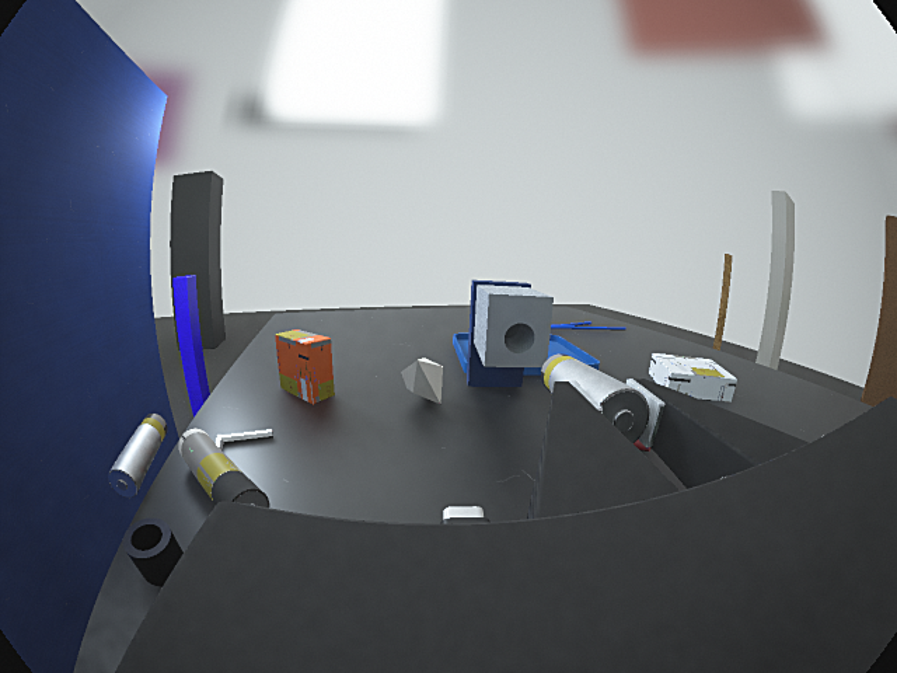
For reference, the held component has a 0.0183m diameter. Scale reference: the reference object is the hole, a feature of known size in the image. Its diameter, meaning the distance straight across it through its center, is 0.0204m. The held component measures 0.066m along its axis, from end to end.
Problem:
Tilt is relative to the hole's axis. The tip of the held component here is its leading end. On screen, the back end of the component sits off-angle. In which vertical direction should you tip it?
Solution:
Down

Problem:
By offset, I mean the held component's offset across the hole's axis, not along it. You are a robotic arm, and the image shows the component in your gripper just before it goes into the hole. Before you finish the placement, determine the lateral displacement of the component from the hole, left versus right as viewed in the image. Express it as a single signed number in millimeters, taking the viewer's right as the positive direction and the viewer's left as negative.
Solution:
+2.3 mm

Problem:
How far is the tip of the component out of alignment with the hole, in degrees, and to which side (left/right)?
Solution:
5 degrees, right

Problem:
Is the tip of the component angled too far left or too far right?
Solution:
Too far right

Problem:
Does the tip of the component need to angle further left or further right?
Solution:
Further left
